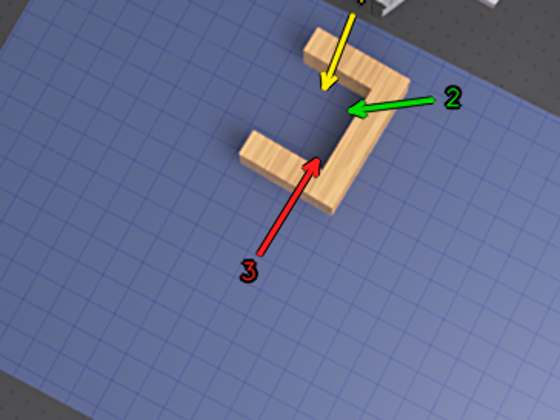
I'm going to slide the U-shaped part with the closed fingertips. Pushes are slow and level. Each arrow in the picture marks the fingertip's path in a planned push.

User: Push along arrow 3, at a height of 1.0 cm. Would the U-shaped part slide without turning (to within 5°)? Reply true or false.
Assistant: true
